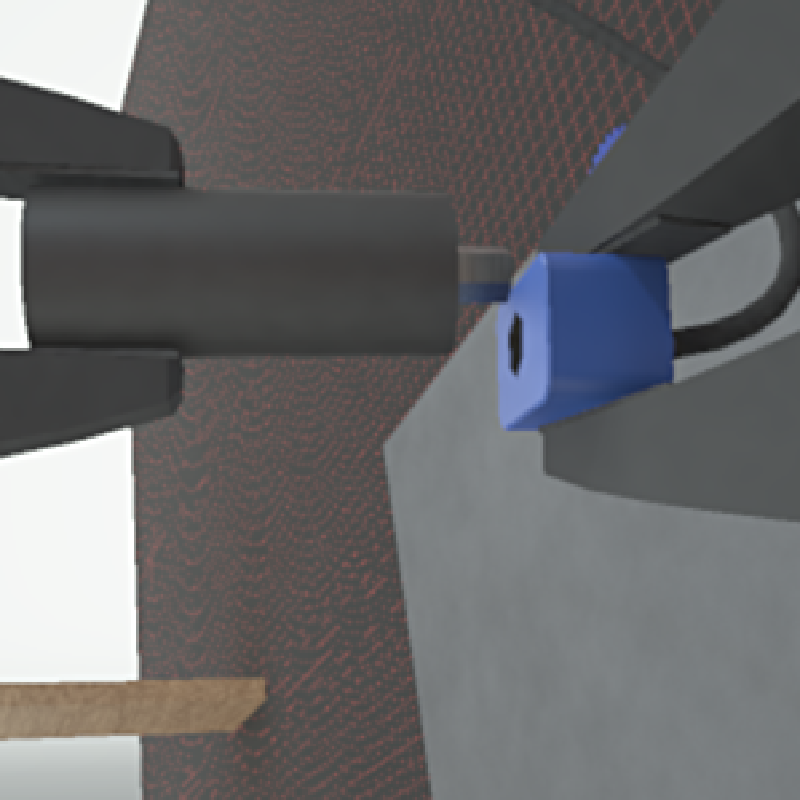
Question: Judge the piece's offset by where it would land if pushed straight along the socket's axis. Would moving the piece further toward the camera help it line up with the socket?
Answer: Yes
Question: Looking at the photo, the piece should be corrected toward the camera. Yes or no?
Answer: Yes
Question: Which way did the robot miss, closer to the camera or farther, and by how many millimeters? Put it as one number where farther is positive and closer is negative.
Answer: +5.9 mm
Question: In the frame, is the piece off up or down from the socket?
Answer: up
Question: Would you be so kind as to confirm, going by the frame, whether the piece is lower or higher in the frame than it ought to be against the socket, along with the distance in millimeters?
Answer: Higher, 9.5 mm
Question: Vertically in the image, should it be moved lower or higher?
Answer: Lower
